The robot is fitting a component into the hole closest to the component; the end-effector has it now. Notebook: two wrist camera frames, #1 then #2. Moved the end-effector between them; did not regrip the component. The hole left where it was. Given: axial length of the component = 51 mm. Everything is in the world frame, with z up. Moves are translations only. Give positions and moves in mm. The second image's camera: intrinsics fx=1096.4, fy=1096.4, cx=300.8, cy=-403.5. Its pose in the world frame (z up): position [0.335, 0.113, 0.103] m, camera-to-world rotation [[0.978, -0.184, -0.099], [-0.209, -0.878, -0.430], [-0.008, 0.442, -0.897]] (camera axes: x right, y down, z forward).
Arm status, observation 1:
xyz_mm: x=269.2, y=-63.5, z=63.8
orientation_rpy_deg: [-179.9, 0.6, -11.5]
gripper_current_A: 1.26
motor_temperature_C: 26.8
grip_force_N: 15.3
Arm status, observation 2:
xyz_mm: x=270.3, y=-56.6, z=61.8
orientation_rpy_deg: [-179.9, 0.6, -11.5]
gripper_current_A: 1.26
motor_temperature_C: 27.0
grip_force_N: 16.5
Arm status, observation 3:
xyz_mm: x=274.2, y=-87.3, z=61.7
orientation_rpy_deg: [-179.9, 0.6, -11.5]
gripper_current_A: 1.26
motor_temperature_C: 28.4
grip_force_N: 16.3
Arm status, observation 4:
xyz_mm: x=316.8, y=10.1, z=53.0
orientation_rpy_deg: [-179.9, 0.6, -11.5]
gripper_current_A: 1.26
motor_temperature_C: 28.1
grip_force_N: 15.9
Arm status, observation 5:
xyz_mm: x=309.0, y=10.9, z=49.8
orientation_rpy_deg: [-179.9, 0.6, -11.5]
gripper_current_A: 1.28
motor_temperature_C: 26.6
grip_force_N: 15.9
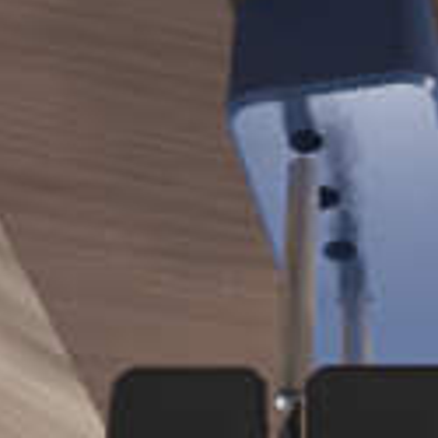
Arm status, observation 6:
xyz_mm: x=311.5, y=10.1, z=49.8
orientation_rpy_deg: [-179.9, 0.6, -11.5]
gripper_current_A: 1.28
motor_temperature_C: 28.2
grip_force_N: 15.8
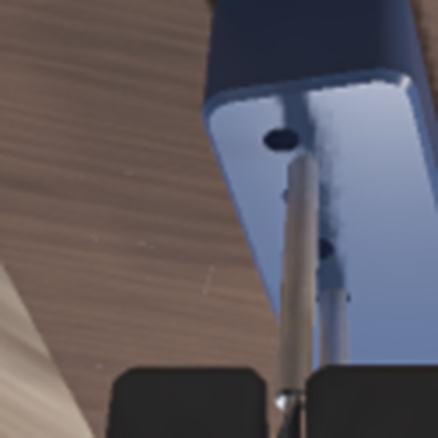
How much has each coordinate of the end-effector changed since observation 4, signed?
x=-5.3, y=0.0, z=-3.2
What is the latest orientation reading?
[-179.9, 0.6, -11.5]
